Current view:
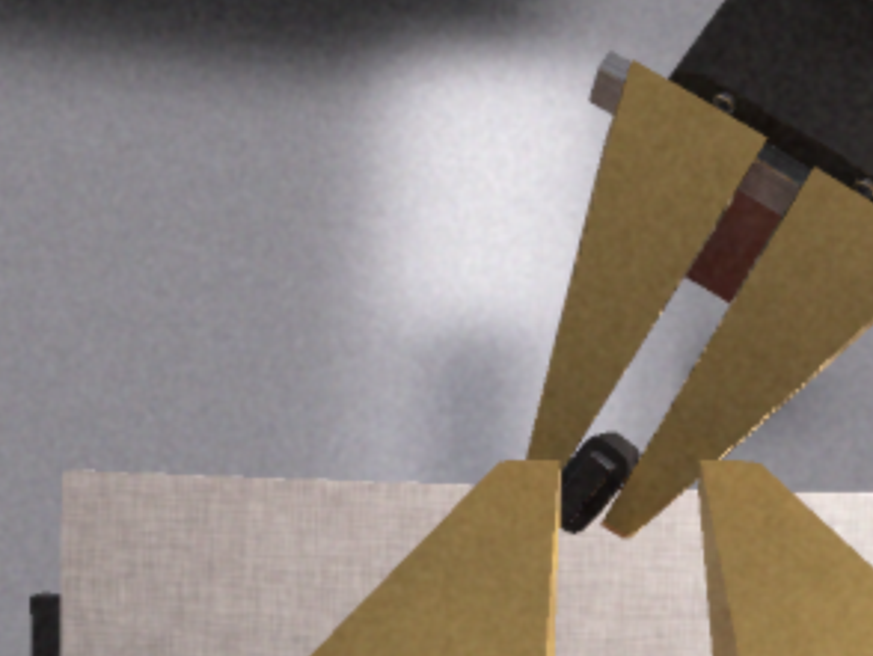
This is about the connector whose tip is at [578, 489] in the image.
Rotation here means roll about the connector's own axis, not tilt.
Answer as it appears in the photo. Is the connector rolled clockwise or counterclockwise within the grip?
Clockwise

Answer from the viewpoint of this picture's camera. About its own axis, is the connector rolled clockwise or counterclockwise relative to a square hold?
Clockwise

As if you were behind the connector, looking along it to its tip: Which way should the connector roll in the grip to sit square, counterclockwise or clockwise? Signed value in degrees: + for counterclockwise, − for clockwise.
-7
